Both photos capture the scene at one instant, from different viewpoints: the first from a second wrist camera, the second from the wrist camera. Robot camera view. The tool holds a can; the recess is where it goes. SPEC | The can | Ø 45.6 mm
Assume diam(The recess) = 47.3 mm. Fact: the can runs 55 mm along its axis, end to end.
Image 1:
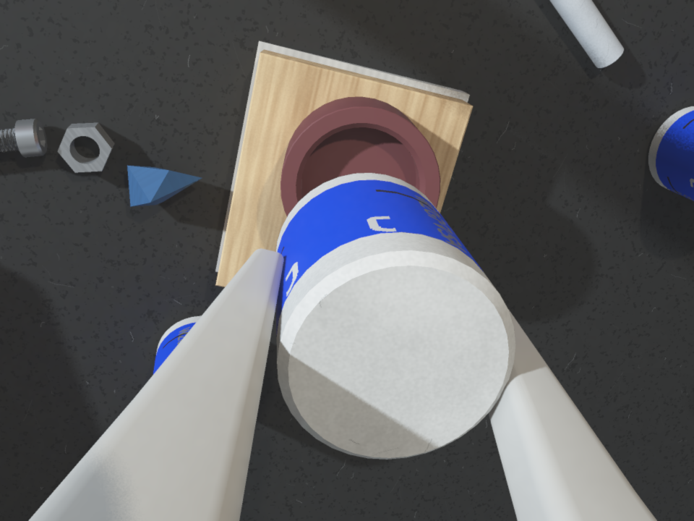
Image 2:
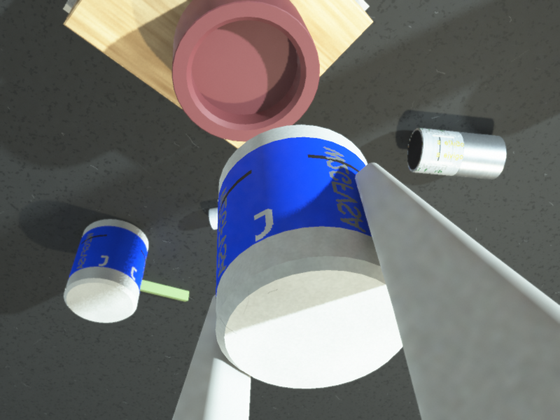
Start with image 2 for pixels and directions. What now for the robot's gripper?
Tilt the can's back end 4° to the right, pivoting on its leading end. Move the can 7 mm to the left and 1 mm further from the camera. Then slide it straight in.
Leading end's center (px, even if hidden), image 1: (362, 254)
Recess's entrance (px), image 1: (360, 188)
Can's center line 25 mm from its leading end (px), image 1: (375, 296)
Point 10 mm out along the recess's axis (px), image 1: (362, 195)
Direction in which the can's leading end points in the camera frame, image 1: [-0.11, -0.39, 0.92]
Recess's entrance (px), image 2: (247, 77)
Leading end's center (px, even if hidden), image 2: (294, 187)
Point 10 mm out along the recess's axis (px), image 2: (249, 87)
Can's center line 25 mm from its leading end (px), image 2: (303, 243)
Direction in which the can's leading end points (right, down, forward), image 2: [-0.06, -0.64, 0.77]
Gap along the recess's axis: 87 mm
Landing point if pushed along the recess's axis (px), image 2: (263, 71)
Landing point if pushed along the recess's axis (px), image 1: (347, 175)
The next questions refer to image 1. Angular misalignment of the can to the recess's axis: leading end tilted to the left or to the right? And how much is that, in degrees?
4° left
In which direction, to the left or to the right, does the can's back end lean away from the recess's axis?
Right
